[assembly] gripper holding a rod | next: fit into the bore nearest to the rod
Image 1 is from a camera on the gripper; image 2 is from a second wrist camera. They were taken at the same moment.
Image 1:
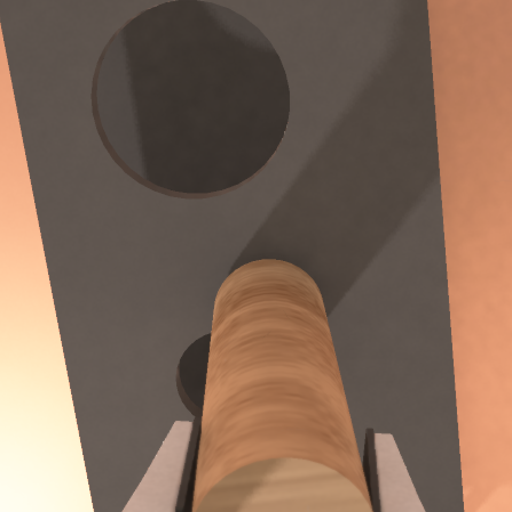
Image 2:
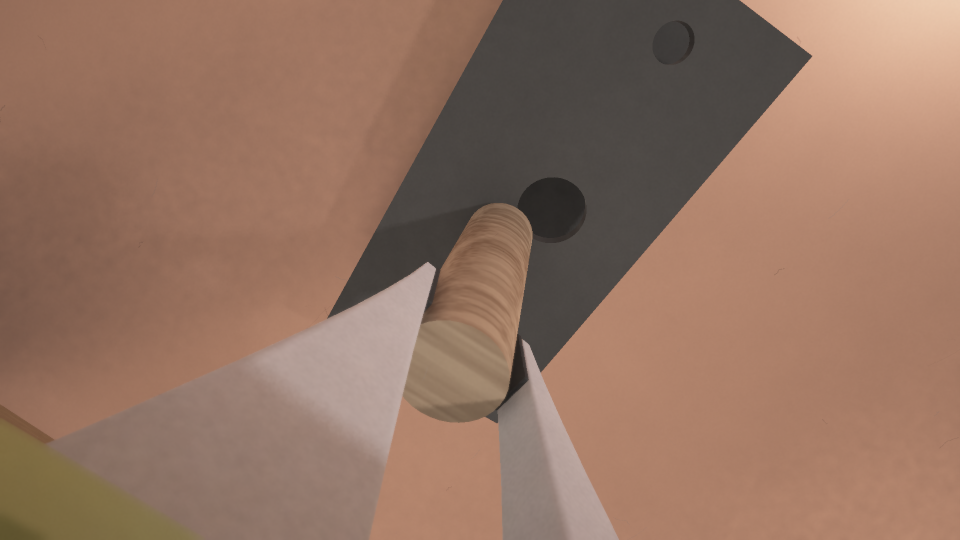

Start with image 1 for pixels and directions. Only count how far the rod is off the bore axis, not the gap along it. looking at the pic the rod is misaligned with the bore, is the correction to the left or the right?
to the left
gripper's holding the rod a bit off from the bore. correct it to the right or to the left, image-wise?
to the left
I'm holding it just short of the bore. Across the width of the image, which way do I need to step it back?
To the left.
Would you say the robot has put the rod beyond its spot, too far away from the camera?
No
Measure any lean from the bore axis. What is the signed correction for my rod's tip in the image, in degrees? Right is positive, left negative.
4°
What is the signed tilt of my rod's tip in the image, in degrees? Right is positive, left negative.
-4°
